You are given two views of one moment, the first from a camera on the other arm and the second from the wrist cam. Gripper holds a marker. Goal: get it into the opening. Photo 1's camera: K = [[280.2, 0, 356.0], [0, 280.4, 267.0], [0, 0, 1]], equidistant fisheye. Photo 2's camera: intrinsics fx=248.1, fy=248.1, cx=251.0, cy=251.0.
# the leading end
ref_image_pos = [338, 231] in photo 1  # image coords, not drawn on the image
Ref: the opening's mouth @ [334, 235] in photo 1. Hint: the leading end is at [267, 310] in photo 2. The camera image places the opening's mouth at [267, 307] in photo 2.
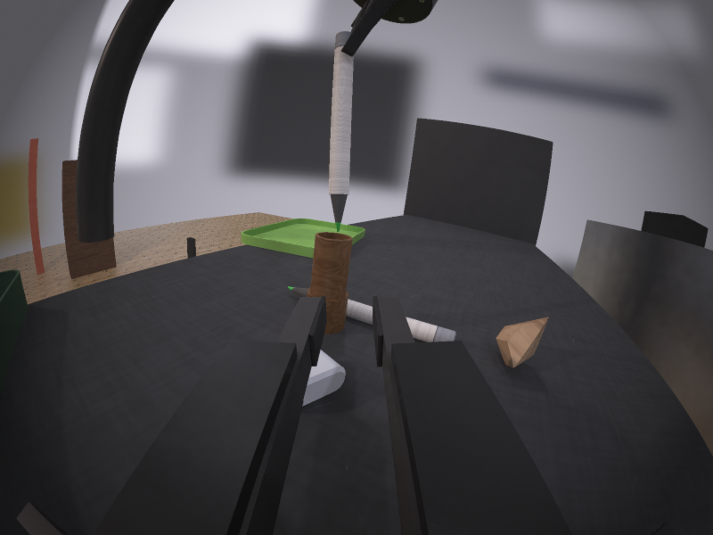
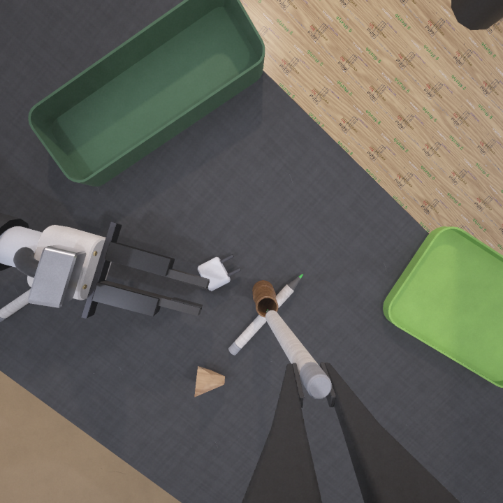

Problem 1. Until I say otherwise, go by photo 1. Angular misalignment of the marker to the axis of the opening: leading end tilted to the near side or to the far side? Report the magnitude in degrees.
5° to the near side
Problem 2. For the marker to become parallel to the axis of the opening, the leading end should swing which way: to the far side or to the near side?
Far side
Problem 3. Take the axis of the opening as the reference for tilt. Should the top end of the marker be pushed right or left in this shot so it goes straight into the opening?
Right.
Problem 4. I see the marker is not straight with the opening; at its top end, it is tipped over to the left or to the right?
It is tipped to the left.
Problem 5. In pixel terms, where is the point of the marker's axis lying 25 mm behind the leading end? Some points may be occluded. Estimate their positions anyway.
[338, 191]
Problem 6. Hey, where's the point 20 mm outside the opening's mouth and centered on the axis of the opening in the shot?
[337, 204]
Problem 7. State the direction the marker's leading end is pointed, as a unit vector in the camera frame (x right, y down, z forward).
[-0.03, 0.97, 0.23]
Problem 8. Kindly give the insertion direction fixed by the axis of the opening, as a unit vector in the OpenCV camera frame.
[-0.13, 0.95, 0.30]
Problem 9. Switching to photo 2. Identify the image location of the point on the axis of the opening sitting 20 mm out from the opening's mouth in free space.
[268, 314]
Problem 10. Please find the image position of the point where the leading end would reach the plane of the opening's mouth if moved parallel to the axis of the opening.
[267, 309]
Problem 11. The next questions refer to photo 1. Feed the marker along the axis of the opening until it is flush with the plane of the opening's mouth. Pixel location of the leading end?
[337, 236]
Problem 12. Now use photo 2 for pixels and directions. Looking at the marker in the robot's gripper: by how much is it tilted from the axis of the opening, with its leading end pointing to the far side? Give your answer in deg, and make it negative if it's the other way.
3
